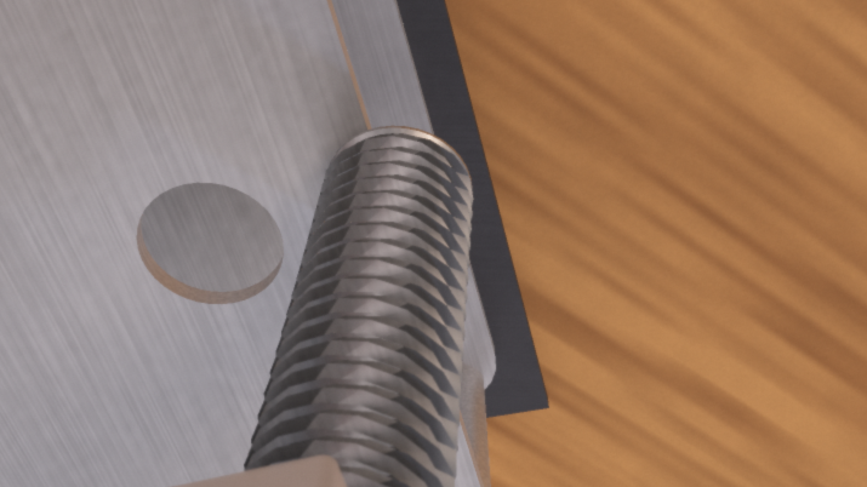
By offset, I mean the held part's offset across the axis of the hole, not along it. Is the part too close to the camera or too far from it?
Too close

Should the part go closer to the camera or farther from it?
Farther

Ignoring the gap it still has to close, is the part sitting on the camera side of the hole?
Yes

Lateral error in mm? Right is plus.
19.0 mm

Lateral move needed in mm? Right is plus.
-19.0 mm

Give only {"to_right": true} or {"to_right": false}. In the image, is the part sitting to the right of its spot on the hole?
{"to_right": true}

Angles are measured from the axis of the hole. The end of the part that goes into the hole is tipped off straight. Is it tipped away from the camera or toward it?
toward

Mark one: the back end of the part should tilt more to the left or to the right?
right

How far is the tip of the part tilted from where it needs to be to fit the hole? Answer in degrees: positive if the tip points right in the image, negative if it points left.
+4°

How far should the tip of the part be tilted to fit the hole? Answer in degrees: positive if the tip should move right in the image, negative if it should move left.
-4°
